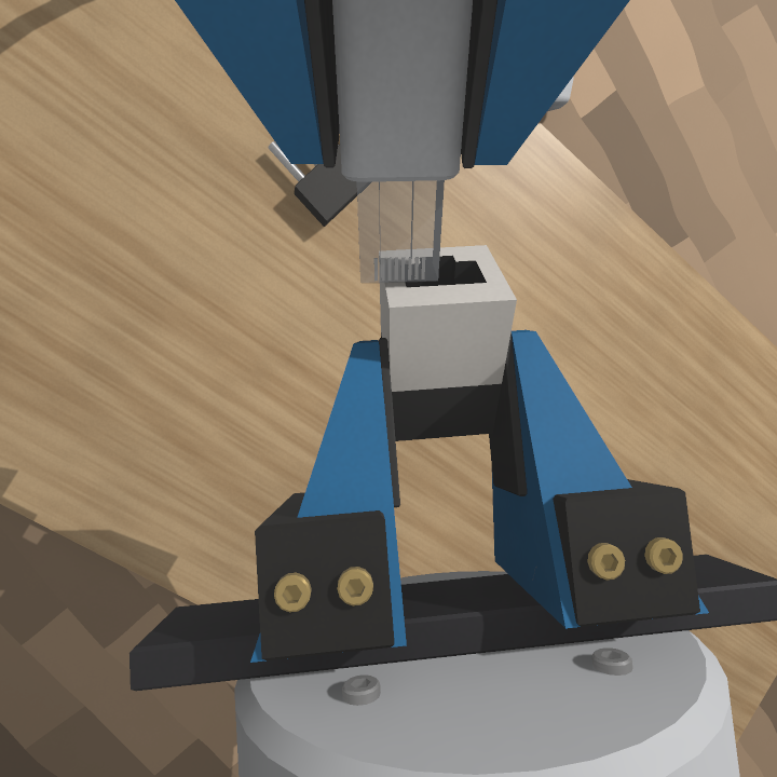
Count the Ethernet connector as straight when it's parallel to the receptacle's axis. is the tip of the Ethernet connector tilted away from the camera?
no
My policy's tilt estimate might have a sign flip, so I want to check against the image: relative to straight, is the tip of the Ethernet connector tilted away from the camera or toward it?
The tip is tilted toward the camera.
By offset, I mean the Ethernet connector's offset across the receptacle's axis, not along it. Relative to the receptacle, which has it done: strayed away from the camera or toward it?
toward
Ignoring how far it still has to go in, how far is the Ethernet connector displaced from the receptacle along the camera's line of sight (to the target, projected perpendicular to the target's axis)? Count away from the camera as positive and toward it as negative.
-1 mm
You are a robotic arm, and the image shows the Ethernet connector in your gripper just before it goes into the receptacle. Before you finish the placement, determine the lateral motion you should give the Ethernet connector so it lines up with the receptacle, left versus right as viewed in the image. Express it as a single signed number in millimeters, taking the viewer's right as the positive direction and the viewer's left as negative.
+7 mm
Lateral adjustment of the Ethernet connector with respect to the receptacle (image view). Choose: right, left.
Right
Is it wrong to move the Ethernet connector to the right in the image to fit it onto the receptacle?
No
